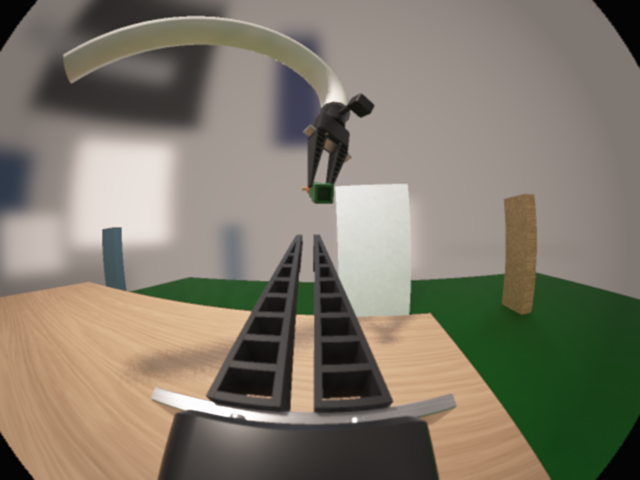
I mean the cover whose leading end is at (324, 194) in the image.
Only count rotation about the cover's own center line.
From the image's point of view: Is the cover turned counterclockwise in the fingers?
Yes
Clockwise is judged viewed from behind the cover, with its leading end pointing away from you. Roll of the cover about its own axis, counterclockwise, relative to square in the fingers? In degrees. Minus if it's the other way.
-32
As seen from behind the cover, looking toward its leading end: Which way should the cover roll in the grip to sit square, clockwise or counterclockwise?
Counterclockwise
